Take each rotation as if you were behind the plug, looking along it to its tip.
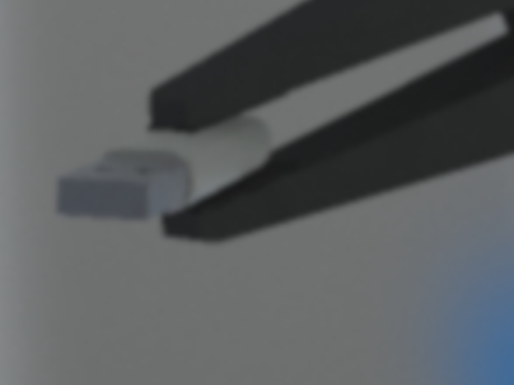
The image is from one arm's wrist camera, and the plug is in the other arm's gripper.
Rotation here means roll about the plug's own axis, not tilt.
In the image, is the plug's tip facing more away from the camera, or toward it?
toward

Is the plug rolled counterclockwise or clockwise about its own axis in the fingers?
counterclockwise
